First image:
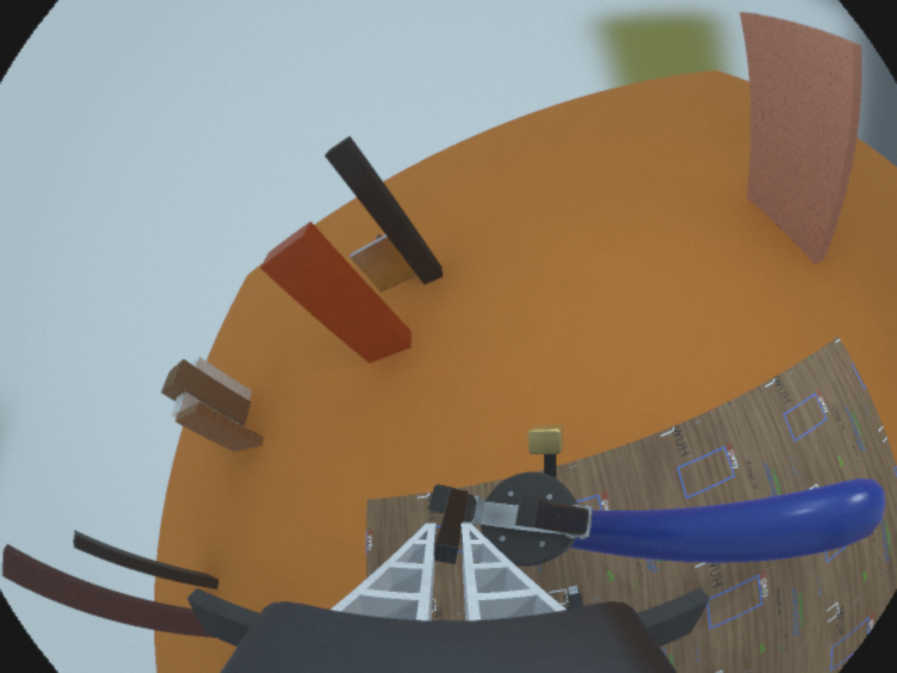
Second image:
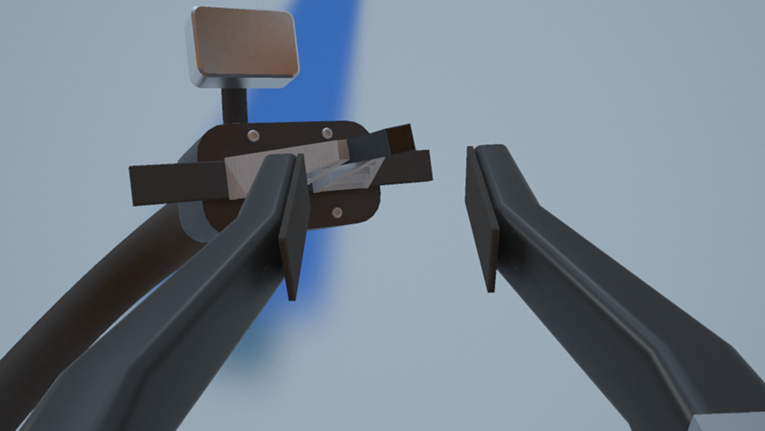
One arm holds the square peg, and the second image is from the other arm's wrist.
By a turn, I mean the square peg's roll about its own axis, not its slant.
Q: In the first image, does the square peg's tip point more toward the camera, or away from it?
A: away

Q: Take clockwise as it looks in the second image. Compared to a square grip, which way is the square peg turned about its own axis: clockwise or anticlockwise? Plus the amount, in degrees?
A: 8° anticlockwise

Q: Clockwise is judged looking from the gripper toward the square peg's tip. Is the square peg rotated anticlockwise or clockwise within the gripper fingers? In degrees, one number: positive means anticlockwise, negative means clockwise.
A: -8

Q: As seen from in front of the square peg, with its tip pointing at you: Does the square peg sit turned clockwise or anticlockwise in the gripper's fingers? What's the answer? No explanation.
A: anticlockwise
